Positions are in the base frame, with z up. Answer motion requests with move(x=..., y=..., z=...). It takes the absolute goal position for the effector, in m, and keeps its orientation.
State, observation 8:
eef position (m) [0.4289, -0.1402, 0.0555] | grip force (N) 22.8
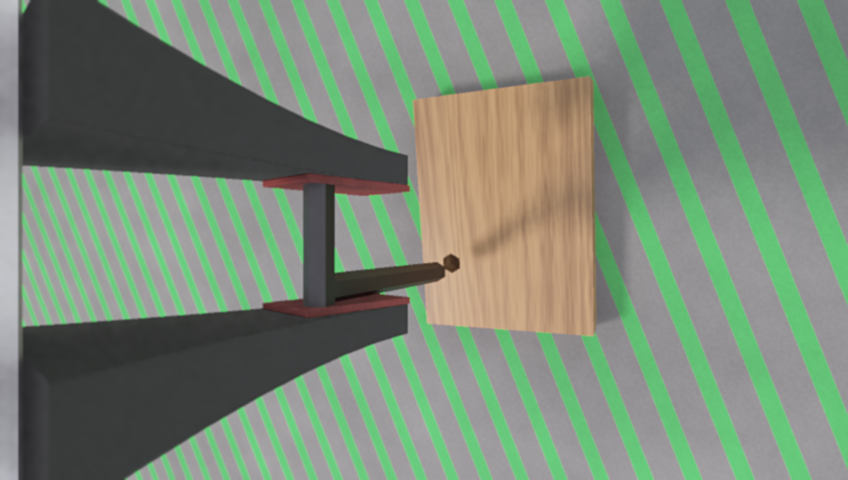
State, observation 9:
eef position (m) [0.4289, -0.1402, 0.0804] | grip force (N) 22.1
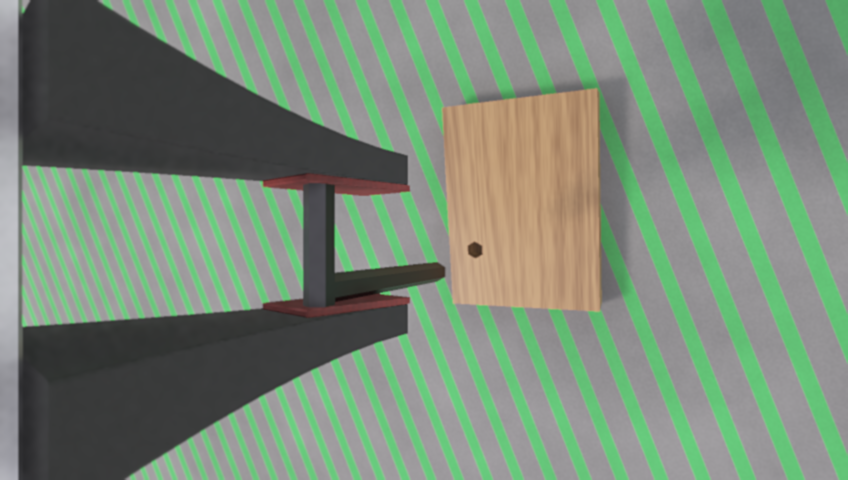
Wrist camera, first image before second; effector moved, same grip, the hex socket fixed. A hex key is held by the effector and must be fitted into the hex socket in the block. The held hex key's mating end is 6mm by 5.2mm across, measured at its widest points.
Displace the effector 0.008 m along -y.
move(x=0.4289, y=-0.1482, z=0.0804)
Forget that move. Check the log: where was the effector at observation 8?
[0.4289, -0.1402, 0.0555]
